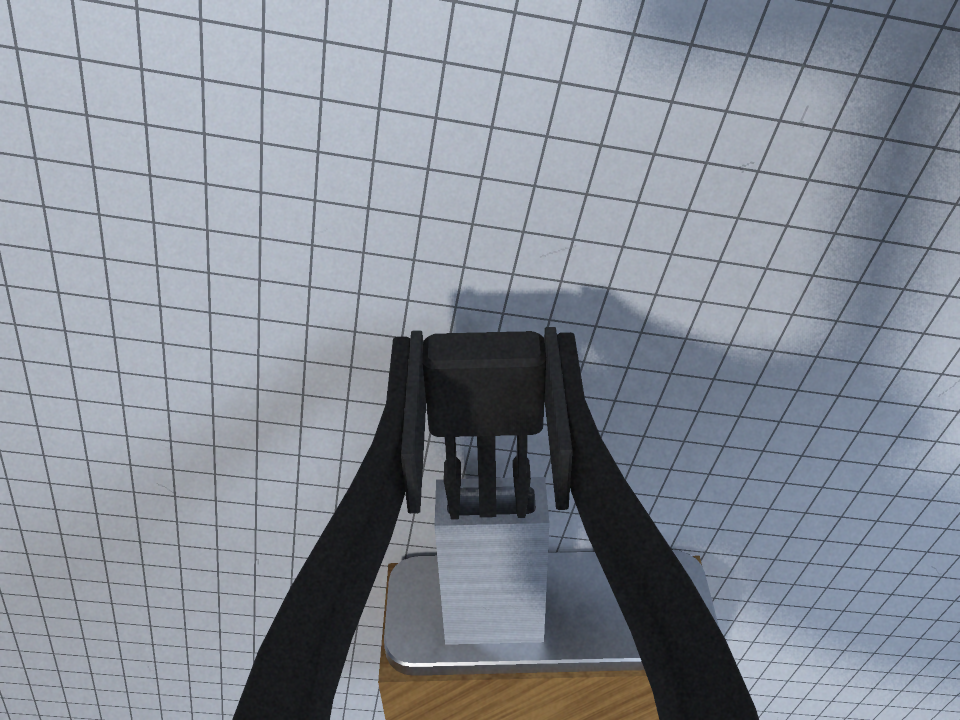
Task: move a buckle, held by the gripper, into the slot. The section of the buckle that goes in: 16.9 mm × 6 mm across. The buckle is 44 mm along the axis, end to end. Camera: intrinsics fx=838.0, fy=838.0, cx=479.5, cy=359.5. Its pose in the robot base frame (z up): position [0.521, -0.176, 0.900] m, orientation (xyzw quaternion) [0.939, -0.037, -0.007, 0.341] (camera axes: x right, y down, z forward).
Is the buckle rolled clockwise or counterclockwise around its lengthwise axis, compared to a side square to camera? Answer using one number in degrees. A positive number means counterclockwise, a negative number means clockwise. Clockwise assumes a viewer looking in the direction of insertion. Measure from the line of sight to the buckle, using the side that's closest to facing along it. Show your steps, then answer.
Across its leading end, its midline runs from [450, 507] to [524, 506]
Square to the camera, that would run from [450, 507] to [524, 506]
So it's rolled about 0°
Answer: 0
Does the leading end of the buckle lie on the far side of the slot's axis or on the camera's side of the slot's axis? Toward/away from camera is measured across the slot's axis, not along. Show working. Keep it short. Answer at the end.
Leading end at [487, 507], slot at [491, 500]
Gap along the axis ≈ 2.2 mm
Pushed straight in, it lands at [488, 513]
Its miss has a component of 13.2 px towards the camera
Scale that way ≈ 3.73 px/mm
Offset = 13.2 / 3.73 = 3.5 mm
Answer: Camera's side
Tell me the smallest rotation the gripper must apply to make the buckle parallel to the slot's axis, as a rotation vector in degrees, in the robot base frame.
[-2, 0, 0]
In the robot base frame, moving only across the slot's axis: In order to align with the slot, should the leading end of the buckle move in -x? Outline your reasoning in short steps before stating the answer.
Move right ≈ 0.7 mm, along [1.00, -0.05, 0.00]
Move away from the camera ≈ 3.5 mm, along [0.00, 0.00, -1.00]
x: 0.7 × 1.0 + 3.5 × 0.0 = 0.7 mm
Answer: No
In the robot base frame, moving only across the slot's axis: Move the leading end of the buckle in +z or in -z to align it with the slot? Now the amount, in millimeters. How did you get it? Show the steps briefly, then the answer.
Move right ≈ 0.7 mm, along [1.00, -0.05, 0.00]
Move away from the camera ≈ 3.5 mm, along [0.00, 0.00, -1.00]
z: 0.7 × 0.0 + 3.5 × -1.0 = -3.5 mm
Answer: -z, 3.5 mm
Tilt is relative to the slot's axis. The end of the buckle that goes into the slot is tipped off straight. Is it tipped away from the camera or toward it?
away
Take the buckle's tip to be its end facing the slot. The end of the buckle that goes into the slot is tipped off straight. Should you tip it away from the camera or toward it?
toward
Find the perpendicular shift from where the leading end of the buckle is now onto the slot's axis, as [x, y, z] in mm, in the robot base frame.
[0.7, 0.0, -3.5]
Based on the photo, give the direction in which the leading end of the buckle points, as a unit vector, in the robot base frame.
[-0.05, -1.00, -0.04]
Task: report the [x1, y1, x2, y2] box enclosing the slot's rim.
[447, 485, 536, 515]
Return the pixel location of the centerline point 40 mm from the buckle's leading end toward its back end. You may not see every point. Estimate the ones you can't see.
[484, 362]
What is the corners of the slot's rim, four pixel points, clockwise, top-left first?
[447, 488], [534, 485], [536, 513], [447, 515]
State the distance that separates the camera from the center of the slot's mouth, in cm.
17.8 cm
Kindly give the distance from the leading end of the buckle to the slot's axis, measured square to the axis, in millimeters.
3.6 mm
